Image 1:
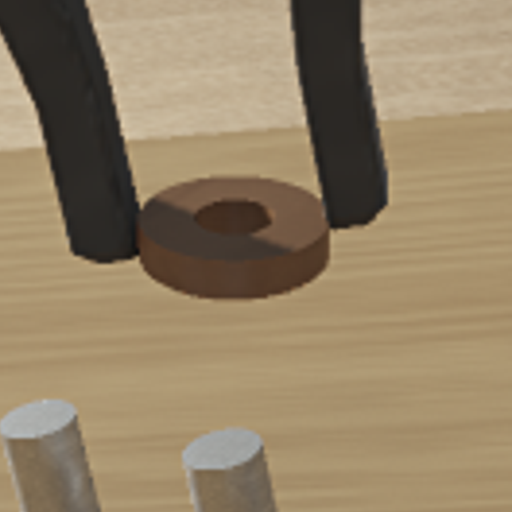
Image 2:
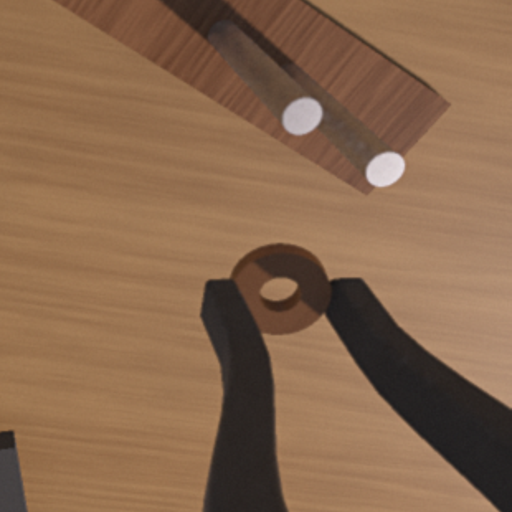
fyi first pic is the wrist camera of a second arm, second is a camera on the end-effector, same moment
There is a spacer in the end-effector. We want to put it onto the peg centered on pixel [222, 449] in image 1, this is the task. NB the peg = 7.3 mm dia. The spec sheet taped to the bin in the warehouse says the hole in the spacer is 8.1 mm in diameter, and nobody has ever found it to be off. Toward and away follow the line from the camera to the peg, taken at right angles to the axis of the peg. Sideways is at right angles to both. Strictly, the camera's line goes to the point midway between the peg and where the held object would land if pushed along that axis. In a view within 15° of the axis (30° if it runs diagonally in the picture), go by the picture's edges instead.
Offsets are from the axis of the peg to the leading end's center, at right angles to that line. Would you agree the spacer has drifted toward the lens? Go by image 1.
No
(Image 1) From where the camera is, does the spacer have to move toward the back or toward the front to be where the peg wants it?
front
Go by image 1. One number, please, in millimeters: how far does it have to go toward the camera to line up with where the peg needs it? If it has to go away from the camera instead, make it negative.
+36.0 mm
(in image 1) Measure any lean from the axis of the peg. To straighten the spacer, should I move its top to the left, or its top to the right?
Top to the left
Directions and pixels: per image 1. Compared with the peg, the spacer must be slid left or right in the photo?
Left
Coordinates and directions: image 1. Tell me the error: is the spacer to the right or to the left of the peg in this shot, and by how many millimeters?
To the right, 5.2 millimeters
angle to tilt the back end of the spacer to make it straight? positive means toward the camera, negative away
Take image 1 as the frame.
-4°
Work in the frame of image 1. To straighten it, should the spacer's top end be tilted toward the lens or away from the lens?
Away from the lens, 4 degrees.
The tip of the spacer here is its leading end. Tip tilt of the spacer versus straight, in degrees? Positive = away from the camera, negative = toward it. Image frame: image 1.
+4°
